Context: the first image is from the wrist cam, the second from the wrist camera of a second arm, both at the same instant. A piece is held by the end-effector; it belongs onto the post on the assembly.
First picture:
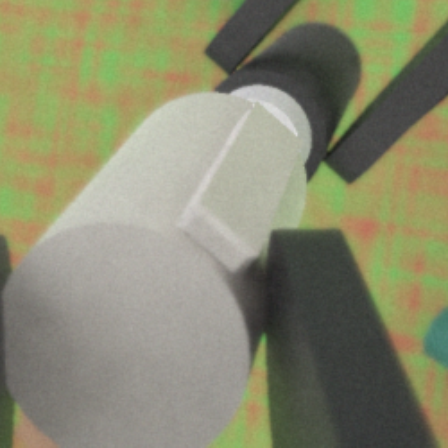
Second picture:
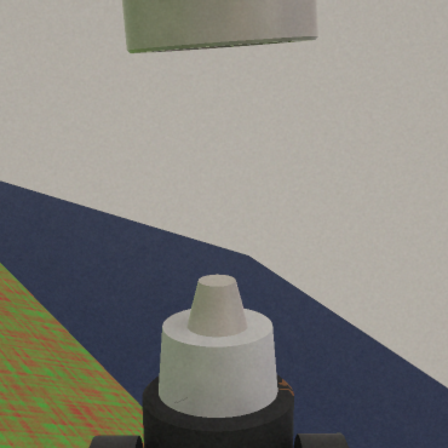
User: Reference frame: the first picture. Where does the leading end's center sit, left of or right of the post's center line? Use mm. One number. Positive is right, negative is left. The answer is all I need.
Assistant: 1
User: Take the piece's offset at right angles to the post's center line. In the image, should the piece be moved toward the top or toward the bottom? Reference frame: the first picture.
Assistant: Bottom
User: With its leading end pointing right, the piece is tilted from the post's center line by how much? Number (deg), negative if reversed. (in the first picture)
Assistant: 0
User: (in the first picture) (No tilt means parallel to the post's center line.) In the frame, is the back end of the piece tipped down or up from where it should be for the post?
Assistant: down
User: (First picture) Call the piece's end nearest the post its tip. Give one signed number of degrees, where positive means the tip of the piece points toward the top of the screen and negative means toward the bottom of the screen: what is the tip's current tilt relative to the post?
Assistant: 6
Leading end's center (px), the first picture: [214, 181]
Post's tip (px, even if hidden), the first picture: [243, 155]
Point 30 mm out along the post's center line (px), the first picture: [196, 213]
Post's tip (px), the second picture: [217, 280]
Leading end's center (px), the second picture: [222, 46]
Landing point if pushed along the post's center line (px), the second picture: [224, 285]
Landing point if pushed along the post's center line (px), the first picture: [249, 140]
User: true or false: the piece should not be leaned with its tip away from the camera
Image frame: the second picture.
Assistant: false
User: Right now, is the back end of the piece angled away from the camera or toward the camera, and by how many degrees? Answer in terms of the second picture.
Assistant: Away from the camera, 4 degrees
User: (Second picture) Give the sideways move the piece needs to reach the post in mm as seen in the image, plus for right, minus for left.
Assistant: -1 mm
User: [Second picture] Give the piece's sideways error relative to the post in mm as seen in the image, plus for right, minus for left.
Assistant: +1 mm
